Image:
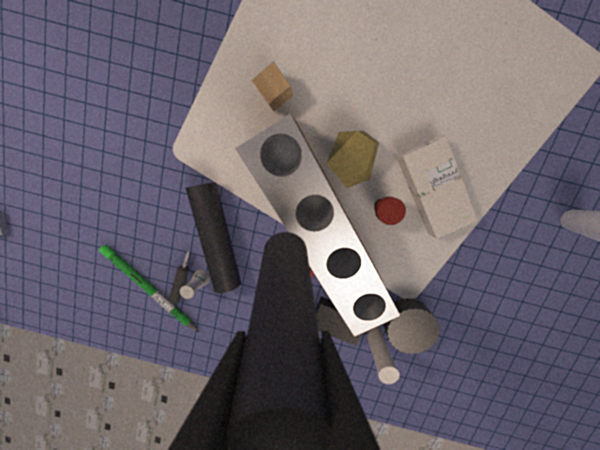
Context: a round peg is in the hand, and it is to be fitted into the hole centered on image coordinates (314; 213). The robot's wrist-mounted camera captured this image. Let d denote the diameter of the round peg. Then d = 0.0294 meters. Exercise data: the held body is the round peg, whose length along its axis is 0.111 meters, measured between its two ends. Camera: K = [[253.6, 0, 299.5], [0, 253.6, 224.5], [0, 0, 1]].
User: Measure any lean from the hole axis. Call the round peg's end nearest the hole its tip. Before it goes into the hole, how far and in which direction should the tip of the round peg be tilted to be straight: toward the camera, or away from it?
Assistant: 3.1° away from the camera

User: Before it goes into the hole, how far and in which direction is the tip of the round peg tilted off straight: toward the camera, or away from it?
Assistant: 3.1° toward the camera

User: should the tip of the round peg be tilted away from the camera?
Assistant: yes

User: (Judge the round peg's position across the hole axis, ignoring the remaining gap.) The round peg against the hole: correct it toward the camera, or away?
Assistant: toward the camera

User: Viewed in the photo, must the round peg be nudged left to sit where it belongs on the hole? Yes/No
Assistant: No

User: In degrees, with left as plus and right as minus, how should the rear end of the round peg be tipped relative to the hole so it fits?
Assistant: +1.6°

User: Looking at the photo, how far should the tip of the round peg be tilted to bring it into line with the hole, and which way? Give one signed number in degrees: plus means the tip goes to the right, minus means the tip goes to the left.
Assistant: 1.6°

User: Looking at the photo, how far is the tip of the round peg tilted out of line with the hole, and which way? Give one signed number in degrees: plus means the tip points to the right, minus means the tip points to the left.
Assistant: -1.6°
